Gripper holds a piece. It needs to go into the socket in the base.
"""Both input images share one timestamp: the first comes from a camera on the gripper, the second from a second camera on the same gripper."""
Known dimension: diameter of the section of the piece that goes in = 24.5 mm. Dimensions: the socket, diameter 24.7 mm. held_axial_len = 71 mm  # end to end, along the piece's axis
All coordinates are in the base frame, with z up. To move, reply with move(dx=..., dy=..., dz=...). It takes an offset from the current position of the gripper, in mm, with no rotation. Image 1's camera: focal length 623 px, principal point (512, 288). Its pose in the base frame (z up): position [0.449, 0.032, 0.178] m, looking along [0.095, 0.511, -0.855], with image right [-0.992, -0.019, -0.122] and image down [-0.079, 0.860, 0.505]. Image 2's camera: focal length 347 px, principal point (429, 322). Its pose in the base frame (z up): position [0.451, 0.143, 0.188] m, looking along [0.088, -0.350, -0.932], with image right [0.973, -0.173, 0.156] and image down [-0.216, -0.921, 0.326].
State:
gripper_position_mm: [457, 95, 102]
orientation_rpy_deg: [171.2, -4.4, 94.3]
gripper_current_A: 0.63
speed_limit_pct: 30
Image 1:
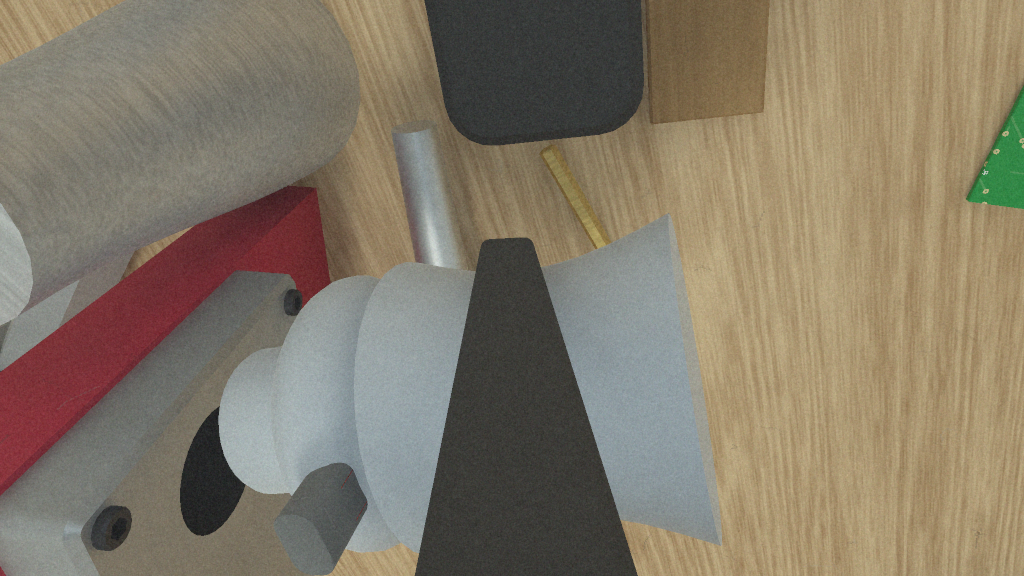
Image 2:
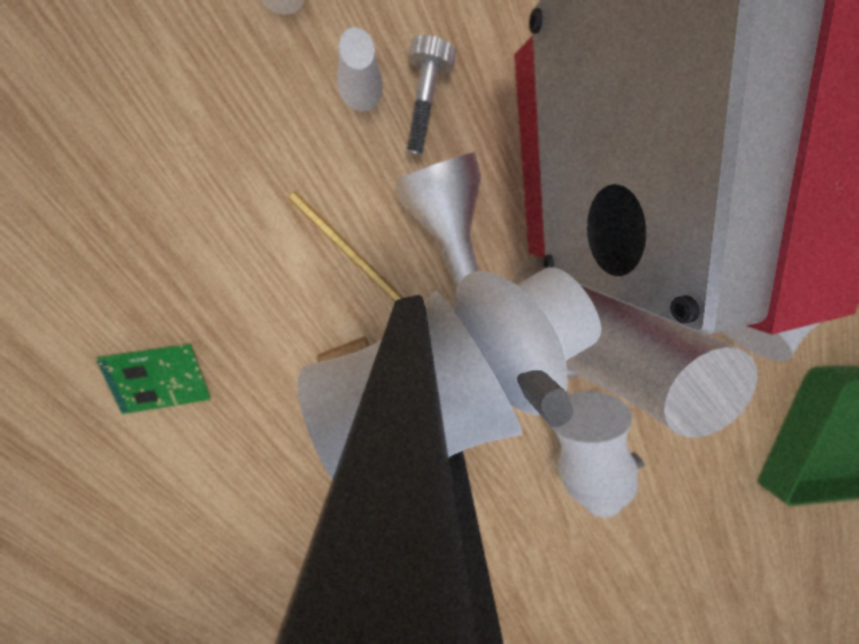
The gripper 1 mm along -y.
move(dx=0, dy=-1, dz=0)
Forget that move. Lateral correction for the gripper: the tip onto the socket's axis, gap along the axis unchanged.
move(dx=0, dy=17, dz=-3)
